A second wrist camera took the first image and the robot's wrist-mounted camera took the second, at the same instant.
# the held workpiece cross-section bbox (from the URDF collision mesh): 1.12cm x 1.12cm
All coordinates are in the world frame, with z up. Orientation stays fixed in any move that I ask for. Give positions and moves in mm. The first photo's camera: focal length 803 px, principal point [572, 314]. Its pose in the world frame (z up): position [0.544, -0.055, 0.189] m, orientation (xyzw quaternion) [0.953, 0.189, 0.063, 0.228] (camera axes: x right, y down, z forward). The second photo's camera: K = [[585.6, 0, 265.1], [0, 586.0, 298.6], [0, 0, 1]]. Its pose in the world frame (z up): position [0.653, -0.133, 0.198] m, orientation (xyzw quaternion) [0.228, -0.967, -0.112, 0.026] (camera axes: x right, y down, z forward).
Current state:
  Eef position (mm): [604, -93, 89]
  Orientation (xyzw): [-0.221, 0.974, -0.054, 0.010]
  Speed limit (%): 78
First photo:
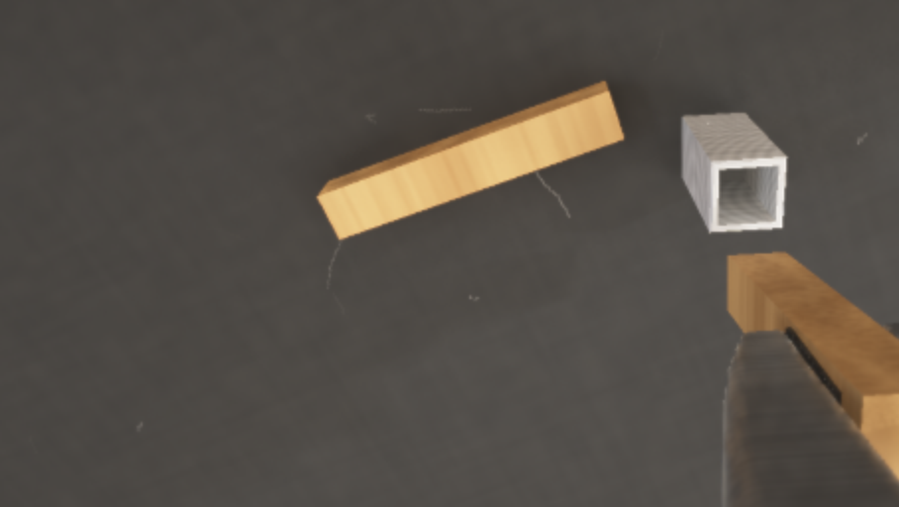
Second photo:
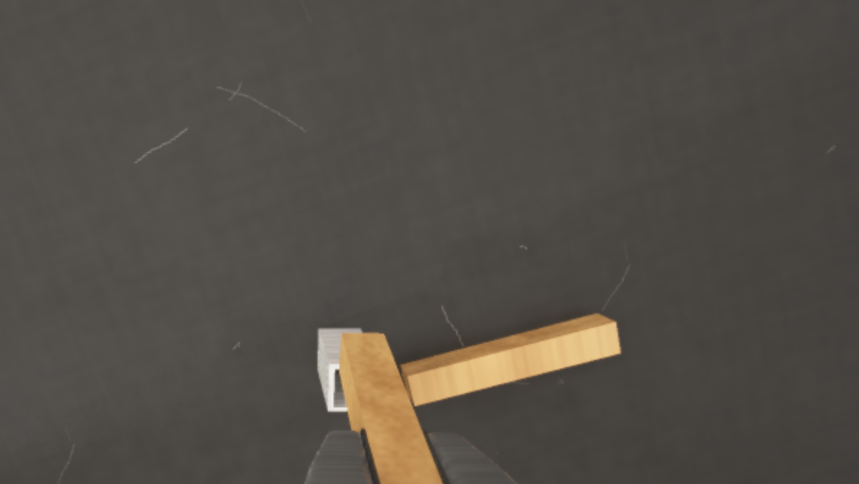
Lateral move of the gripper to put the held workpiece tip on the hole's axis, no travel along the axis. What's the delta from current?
[-6, 13, 0]
